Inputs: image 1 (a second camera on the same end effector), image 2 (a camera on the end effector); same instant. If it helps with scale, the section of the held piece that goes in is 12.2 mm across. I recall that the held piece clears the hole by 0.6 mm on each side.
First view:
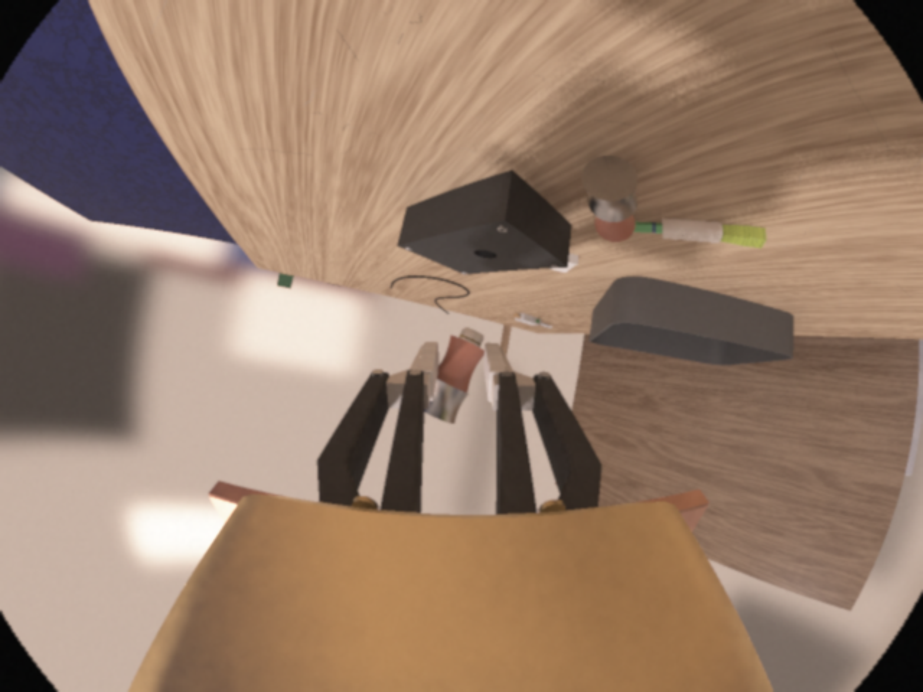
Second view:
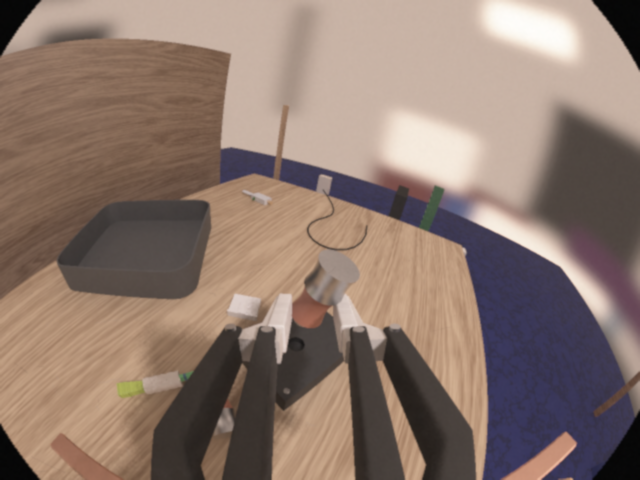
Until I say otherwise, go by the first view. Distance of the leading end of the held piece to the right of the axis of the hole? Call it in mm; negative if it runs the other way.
+1.2

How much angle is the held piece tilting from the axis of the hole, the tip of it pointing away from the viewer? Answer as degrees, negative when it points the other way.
+1

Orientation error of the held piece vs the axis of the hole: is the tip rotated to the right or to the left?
right

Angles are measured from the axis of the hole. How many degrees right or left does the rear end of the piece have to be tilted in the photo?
15° right.

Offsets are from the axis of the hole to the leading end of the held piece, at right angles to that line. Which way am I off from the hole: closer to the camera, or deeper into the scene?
Closer to the camera.

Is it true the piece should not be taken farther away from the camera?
No

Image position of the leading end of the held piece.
(474, 331)

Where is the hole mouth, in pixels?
(485, 254)

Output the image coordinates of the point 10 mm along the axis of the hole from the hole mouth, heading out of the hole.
(482, 270)

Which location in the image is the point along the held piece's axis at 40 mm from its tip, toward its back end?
(440, 402)

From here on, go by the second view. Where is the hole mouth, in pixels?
(296, 344)

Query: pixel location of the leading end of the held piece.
(301, 319)

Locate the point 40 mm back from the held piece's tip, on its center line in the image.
(333, 274)

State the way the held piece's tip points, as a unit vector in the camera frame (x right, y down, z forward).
[-0.42, 0.76, 0.49]

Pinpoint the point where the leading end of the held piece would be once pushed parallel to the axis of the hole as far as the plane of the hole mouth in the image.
(294, 355)

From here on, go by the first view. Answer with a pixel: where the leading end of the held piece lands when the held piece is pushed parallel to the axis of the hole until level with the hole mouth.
(488, 248)
